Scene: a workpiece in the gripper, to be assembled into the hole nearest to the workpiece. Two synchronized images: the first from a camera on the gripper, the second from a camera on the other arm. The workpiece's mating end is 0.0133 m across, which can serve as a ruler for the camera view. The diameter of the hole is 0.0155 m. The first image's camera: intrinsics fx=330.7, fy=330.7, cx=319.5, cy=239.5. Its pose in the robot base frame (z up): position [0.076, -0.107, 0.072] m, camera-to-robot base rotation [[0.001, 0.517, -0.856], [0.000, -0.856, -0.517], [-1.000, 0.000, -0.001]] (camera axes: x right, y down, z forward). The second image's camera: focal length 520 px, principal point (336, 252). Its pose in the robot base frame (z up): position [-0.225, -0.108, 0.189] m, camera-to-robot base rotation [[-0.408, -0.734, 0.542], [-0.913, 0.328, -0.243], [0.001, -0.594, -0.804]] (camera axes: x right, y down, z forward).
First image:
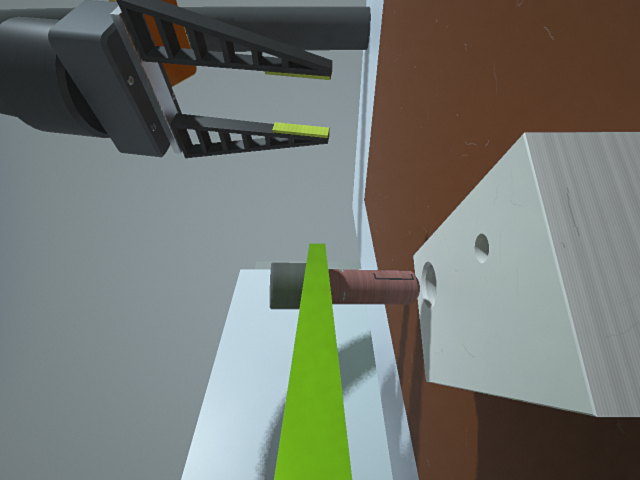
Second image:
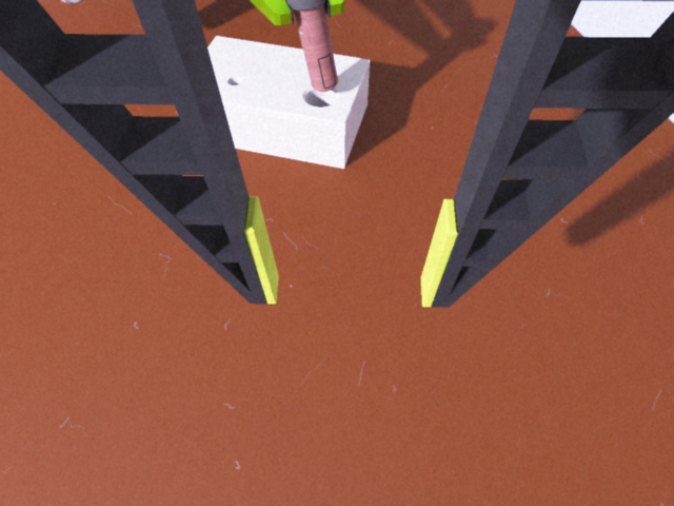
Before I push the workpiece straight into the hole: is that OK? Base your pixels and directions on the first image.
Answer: Not yet. Swing the workpiece's back end 10° further from the camera, pivoting on its leading end. Shift the workpiece 1 mm toward the top of the picture and 2 mm nearer to the camera. Then guide it straight in.
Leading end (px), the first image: (414, 287)
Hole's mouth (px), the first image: (428, 284)
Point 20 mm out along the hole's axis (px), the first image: (377, 284)
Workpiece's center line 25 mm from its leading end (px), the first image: (353, 286)
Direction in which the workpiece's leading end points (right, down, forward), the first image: [0.98, 0.04, 0.18]
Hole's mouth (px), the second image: (320, 95)
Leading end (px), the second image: (325, 86)
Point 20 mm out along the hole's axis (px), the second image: (319, 59)
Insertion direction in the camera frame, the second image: [0.00, 0.59, 0.80]
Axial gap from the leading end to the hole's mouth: 5 mm
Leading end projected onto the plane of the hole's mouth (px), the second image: (325, 95)
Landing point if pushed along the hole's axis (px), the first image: (426, 287)
